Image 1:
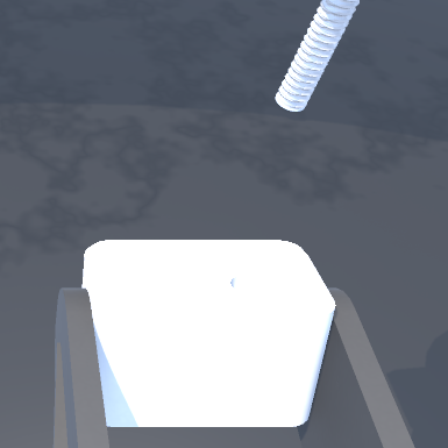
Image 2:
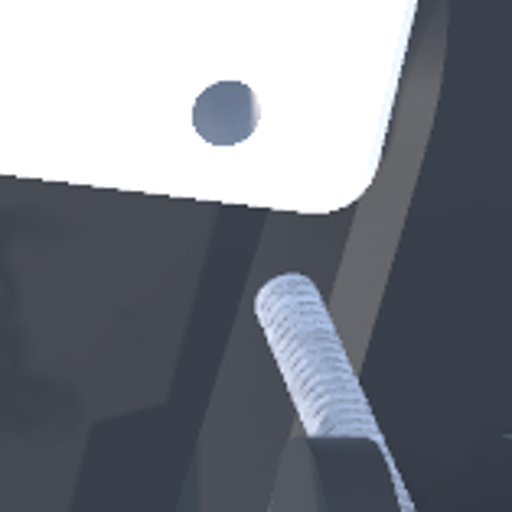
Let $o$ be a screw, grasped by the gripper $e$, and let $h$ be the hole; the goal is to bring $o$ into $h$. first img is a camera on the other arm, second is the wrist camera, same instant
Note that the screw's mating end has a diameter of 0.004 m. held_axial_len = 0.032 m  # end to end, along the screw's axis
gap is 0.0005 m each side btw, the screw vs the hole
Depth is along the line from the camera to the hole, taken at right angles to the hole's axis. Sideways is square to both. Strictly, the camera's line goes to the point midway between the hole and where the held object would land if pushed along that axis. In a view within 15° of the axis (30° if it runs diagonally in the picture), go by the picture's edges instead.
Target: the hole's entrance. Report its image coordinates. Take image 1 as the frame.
(247, 284)
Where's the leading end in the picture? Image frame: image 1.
(289, 102)
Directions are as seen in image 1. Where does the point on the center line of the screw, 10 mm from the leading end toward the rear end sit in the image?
(324, 33)
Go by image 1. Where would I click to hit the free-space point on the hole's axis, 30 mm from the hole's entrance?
(284, 81)
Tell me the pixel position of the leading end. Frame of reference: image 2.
(285, 297)
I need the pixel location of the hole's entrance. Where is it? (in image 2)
(226, 113)
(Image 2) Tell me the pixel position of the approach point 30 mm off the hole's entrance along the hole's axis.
(298, 259)
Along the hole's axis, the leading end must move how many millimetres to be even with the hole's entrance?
28.4 mm
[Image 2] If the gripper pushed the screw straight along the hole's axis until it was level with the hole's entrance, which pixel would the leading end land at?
(219, 154)
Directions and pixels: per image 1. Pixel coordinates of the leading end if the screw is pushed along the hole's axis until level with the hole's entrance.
(253, 295)
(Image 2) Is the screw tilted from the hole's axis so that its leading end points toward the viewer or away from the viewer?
toward
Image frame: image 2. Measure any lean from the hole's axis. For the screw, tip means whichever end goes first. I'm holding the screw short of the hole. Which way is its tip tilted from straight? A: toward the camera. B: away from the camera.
A
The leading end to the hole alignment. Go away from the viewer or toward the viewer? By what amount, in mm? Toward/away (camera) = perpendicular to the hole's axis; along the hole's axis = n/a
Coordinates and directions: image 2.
2.6 mm toward
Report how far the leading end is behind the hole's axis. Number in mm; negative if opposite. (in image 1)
-2.9
